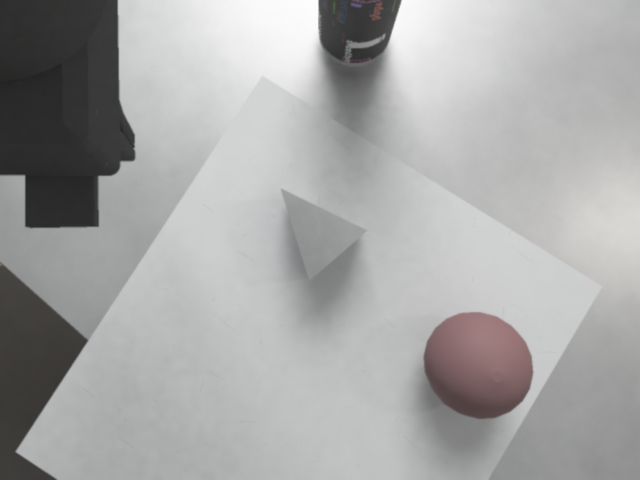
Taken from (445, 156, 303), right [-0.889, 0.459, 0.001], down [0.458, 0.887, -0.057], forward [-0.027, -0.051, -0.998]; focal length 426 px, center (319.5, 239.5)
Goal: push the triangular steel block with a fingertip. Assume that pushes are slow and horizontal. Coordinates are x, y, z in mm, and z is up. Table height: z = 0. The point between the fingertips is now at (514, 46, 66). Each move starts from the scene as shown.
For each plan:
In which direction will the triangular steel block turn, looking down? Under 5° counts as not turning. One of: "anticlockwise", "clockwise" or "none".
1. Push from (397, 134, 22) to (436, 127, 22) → anticlockwise
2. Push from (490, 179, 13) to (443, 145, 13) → anticlockwise
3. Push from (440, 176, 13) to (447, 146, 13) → clockwise
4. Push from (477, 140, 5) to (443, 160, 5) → anticlockwise
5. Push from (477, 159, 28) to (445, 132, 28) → clockwise
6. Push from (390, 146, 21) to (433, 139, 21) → clockwise
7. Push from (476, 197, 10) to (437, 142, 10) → clockwise
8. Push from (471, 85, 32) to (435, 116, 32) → clockwise
